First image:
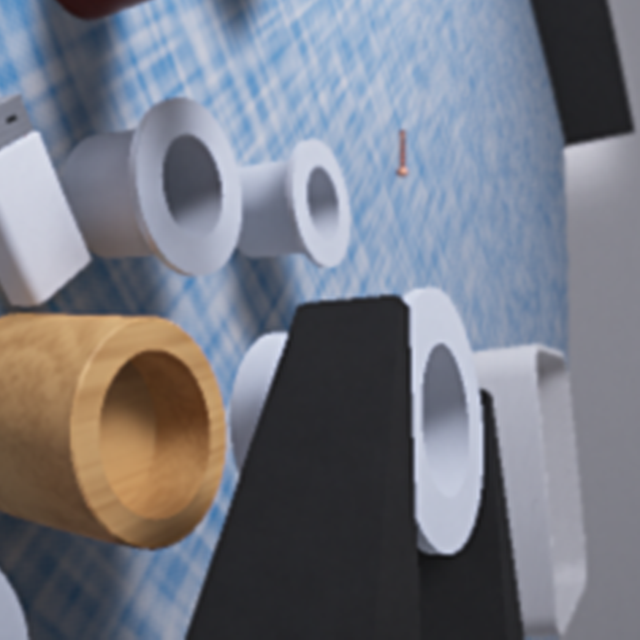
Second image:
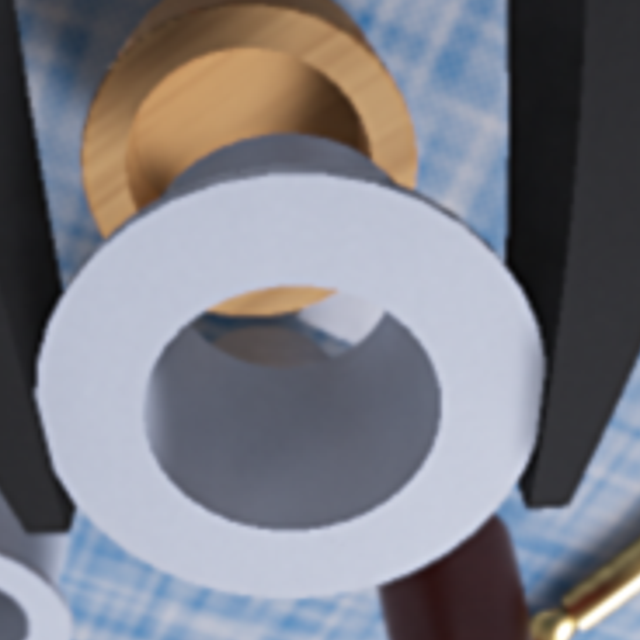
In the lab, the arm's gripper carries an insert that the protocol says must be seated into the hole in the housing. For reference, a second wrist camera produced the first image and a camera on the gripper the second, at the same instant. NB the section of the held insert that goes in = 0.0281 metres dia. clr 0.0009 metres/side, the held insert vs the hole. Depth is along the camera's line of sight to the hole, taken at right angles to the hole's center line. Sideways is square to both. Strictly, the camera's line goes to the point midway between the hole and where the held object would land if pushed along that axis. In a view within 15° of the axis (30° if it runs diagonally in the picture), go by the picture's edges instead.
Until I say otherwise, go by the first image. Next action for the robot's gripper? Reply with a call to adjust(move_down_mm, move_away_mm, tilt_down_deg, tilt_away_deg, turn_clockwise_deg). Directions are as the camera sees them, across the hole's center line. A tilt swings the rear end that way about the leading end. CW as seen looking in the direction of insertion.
adjust(3.0, 2.7, 0, 0, 0)
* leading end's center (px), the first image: [282, 424]
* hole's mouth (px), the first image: [159, 434]
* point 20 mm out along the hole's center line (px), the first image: [263, 442]
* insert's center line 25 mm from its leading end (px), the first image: [447, 420]
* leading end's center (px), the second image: [283, 271]
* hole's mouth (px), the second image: [248, 168]
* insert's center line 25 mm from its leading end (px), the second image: [293, 419]
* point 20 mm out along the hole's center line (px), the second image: [248, 233]
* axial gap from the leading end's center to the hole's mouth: 24.8 mm
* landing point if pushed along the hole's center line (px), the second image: [277, 184]
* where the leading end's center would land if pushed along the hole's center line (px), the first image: [150, 416]

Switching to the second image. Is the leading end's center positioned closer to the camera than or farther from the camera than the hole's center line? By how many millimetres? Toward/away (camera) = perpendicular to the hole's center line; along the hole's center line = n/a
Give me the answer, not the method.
farther, 2.1 mm

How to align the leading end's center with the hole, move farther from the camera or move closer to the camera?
closer

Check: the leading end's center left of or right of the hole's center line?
right
